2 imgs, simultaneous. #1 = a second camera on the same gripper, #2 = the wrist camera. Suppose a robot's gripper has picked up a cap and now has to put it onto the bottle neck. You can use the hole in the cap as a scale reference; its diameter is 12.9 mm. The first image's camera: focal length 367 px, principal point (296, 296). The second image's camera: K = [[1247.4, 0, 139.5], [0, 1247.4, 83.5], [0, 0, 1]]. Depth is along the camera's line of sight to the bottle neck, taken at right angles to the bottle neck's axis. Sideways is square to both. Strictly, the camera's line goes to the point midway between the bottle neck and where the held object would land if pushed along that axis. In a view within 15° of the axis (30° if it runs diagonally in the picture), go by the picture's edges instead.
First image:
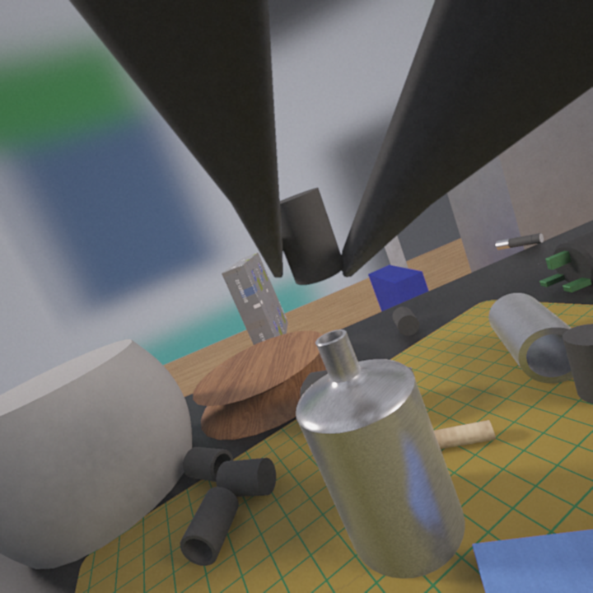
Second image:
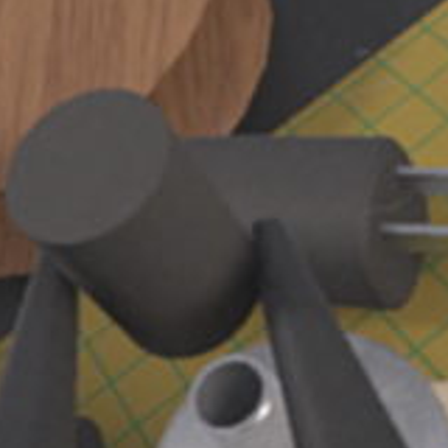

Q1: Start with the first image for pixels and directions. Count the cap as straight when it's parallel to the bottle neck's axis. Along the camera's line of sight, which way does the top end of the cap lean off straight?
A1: Toward the camera

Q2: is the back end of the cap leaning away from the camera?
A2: no

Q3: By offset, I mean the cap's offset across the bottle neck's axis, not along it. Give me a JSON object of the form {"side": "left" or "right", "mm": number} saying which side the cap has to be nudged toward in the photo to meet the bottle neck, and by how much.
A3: {"side": "left", "mm": 4.4}

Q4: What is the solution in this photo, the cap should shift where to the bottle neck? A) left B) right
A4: A

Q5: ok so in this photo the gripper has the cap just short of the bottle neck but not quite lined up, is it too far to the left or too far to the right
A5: too far to the right
